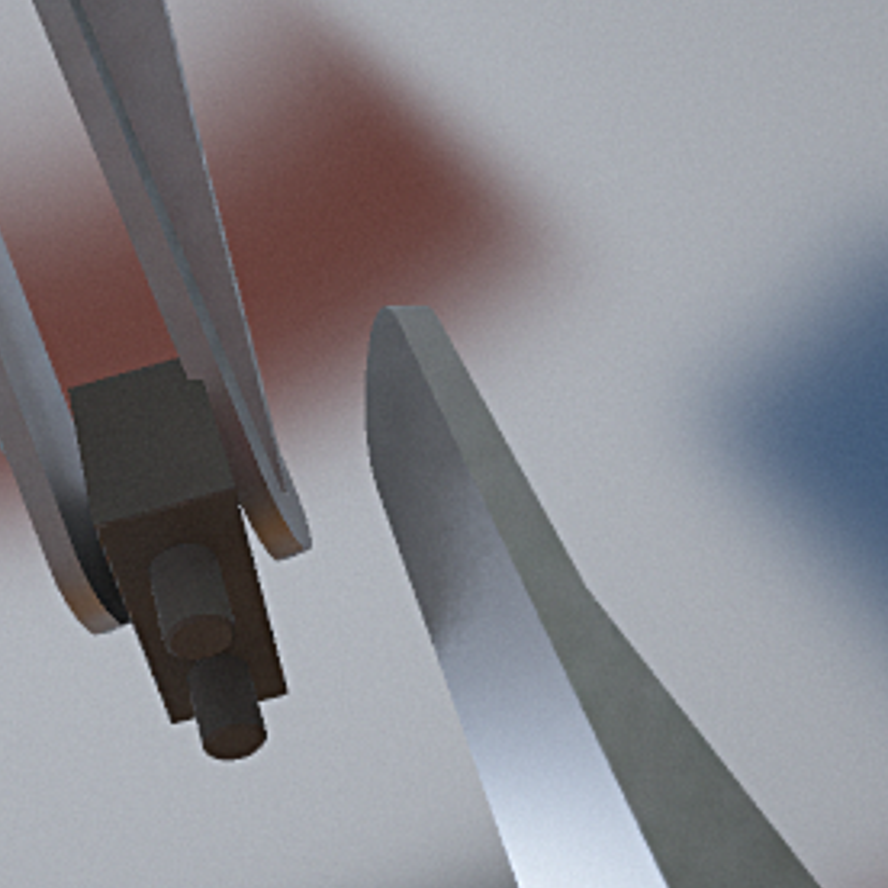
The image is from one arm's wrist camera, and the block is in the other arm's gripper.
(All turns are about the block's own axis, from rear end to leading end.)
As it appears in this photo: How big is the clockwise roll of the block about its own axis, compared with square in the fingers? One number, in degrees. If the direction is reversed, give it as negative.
14
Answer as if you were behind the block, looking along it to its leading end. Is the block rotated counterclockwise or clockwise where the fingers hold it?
Counterclockwise
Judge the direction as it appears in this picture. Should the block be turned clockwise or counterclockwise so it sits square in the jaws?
Counterclockwise
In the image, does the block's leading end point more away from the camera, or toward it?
Toward
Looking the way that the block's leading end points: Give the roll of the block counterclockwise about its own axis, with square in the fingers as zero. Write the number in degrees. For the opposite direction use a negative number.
14
